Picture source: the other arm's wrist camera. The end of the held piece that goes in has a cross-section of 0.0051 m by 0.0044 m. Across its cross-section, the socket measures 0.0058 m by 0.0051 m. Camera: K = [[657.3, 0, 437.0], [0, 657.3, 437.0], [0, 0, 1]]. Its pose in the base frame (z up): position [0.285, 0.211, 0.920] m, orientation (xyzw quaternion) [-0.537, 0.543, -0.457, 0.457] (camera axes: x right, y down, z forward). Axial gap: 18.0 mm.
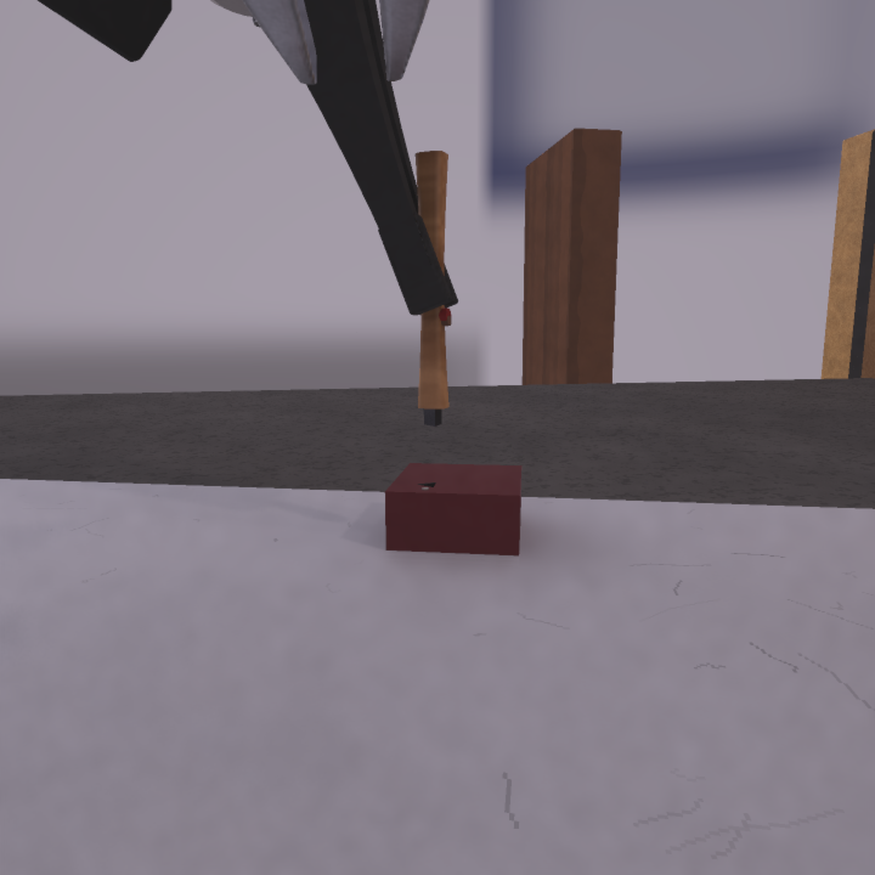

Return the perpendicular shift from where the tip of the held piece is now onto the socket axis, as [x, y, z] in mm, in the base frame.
[3.7, 1.5, 0.0]
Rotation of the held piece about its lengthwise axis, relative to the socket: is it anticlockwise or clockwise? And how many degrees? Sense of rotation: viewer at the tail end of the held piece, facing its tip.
Unclear from this view: somewhere between 39.0° clockwise and 8.0° clockwise. A closer look or another angle would help.
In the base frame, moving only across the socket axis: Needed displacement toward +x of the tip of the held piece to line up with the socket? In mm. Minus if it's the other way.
+3.7
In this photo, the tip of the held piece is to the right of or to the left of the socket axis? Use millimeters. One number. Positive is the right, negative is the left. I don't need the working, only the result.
+1.5
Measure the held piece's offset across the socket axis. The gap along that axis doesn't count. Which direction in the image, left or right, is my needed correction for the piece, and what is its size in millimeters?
Left, 1.5 mm
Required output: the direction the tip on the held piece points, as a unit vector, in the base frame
[0.00, 0.00, -1.00]
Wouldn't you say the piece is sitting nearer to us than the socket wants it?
Yes
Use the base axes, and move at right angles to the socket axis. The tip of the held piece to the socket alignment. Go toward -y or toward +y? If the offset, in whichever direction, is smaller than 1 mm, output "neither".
+y
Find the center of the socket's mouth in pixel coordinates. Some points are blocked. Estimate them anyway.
(428, 484)
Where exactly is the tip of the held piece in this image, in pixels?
(433, 425)
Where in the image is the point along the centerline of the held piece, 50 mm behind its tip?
(432, 239)
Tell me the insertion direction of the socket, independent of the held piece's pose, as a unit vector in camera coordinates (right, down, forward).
[0.01, 0.99, 0.17]
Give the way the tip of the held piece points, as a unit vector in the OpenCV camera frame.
[0.01, 0.99, 0.17]
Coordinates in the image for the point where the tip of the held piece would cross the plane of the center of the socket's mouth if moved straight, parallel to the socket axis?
(433, 487)
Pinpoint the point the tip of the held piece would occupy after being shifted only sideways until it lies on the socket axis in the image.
(428, 423)
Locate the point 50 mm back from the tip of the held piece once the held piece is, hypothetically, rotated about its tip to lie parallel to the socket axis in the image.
(432, 239)
